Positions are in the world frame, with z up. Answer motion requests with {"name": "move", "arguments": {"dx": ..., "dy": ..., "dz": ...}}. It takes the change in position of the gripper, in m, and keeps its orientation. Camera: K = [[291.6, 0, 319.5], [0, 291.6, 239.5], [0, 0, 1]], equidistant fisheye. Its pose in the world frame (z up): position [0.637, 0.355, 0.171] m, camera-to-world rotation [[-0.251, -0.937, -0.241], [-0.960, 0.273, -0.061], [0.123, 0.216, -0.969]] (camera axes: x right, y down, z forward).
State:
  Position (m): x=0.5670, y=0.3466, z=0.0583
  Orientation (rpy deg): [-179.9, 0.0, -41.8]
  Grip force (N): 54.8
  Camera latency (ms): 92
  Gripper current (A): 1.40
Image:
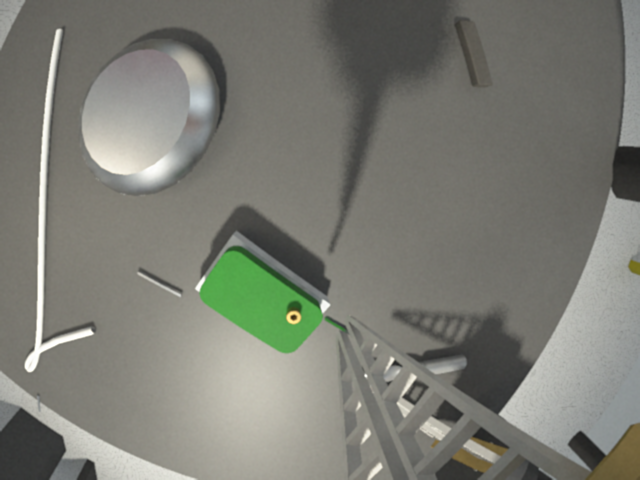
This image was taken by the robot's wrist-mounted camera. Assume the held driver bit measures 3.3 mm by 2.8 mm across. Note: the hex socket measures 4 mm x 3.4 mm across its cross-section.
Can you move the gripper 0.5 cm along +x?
{"name": "move", "arguments": {"dx": 0.0050, "dy": 0.0000, "dz": 0.0000}}
